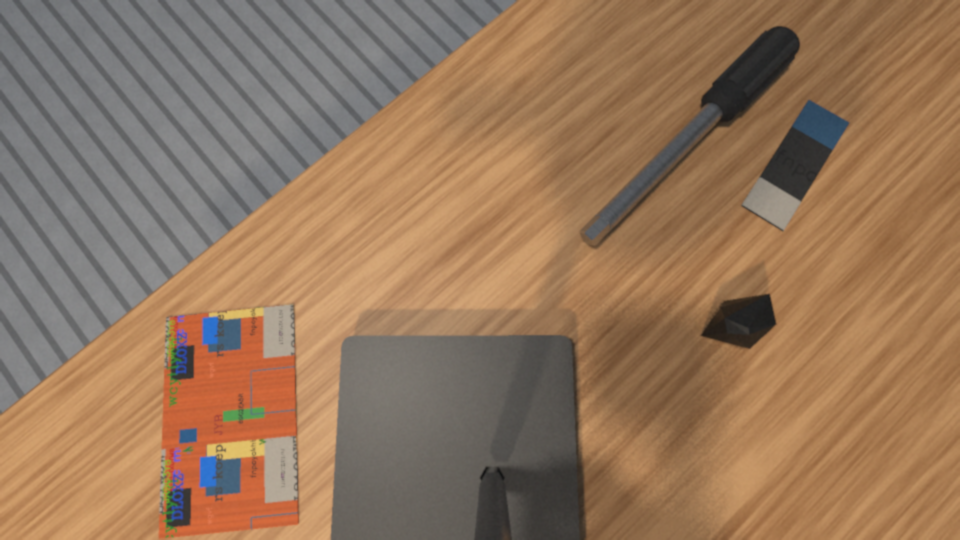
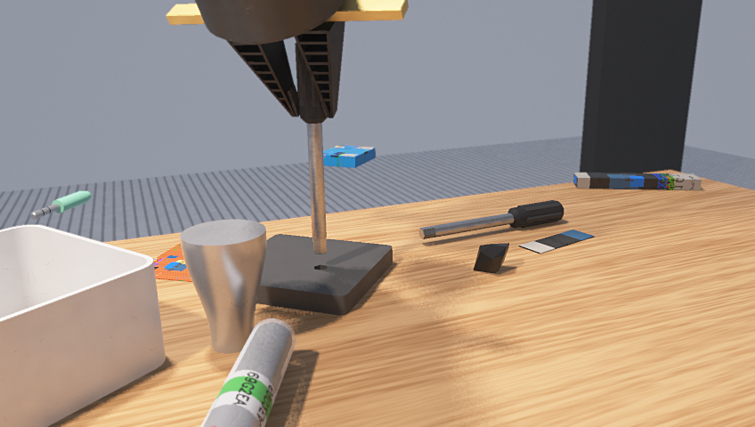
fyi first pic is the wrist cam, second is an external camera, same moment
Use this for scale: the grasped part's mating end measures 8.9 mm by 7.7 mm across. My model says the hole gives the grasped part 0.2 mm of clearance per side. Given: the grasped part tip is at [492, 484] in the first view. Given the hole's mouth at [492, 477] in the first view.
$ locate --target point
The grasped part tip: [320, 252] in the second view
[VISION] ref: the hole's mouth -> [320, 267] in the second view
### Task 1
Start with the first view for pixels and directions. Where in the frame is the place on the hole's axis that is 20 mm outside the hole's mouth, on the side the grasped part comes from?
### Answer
[492, 491]
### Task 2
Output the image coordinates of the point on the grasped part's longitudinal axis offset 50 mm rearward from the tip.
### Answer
[493, 533]
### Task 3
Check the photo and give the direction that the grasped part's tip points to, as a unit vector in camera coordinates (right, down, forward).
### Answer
[0.02, 0.20, 0.98]
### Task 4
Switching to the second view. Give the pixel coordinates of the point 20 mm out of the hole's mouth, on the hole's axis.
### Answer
[319, 237]
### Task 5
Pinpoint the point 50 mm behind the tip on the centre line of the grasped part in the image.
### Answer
[316, 173]
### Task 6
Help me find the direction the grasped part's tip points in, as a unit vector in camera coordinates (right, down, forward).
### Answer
[0.02, 0.96, 0.29]
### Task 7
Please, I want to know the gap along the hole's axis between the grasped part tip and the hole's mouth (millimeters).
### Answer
10.0 mm
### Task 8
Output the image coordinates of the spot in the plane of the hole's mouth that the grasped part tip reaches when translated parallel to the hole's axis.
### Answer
[320, 267]
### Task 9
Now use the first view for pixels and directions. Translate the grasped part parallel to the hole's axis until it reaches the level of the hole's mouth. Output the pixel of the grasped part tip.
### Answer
[492, 477]
